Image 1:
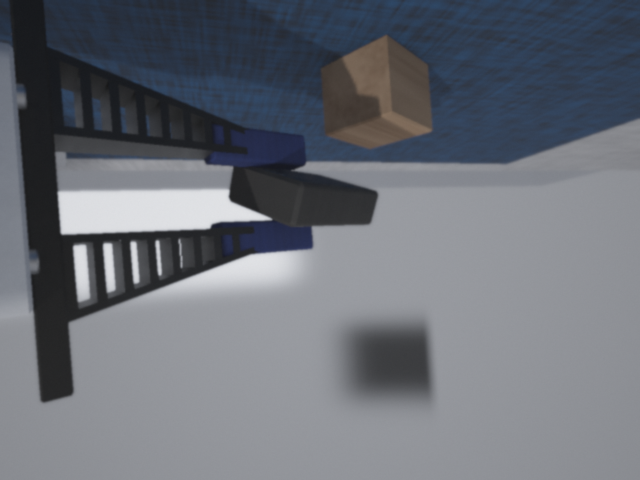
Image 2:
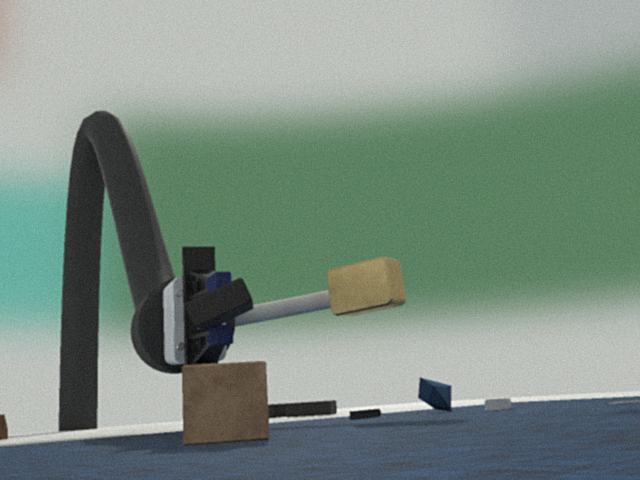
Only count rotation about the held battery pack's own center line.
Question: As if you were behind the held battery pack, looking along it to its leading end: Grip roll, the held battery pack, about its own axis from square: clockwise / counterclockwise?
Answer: Clockwise
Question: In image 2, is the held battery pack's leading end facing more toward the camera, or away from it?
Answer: Toward
